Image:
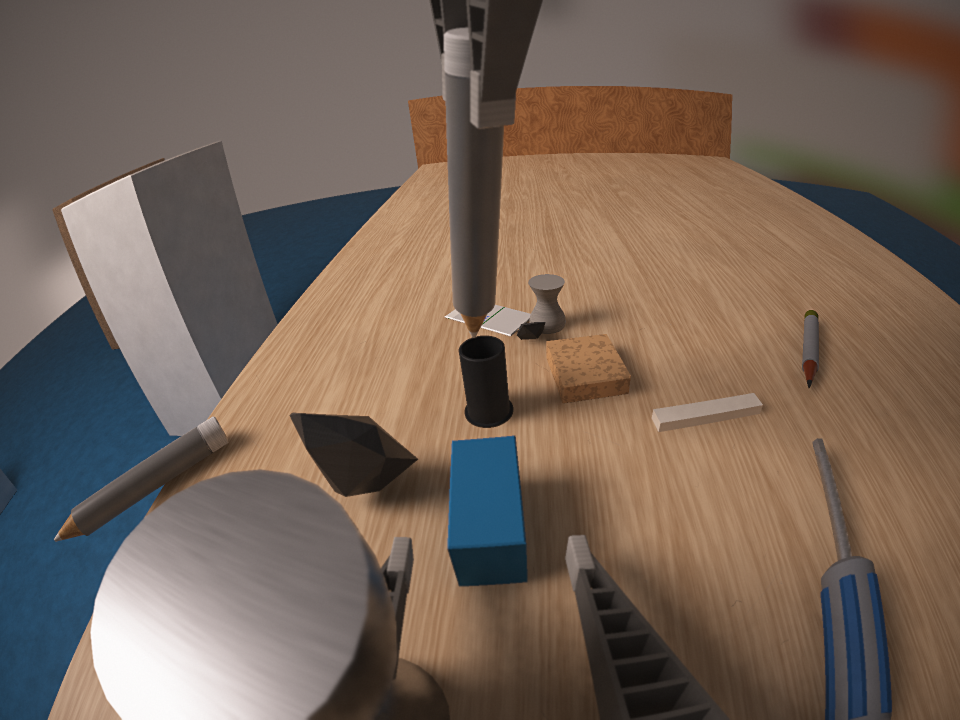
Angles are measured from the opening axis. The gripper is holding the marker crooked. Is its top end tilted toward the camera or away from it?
toward
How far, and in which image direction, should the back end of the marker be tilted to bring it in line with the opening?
5.3° to the left
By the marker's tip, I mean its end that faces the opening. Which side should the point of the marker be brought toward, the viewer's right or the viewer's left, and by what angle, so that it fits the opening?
The viewer's right, 5.3°
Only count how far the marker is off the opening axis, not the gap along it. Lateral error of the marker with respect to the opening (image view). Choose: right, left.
Left
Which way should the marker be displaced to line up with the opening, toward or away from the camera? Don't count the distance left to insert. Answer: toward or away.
away
